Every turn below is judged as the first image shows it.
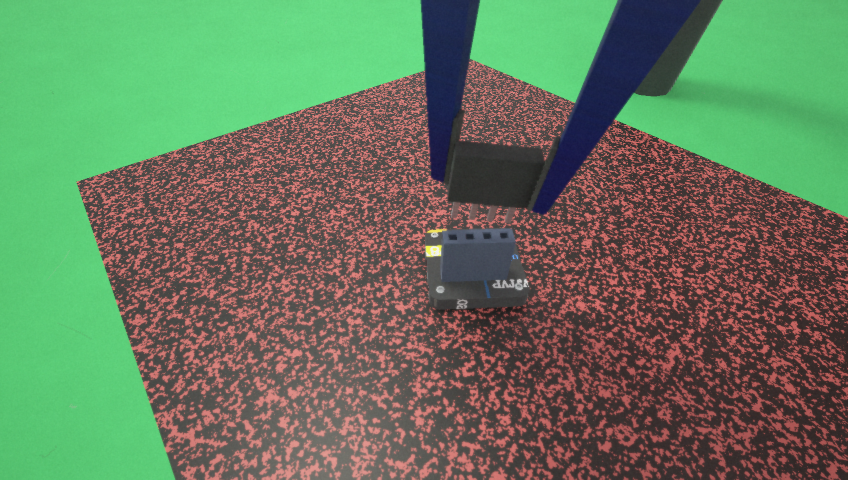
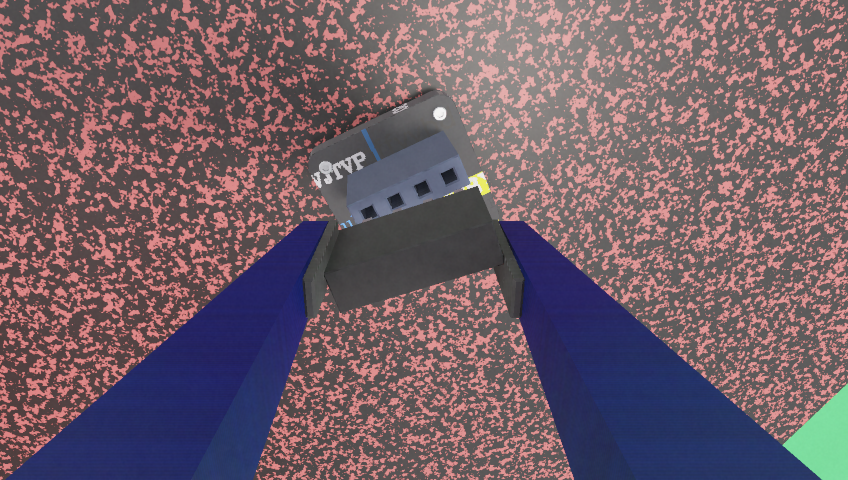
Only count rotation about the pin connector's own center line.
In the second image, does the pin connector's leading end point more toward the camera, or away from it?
Away
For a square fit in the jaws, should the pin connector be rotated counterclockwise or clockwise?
Clockwise
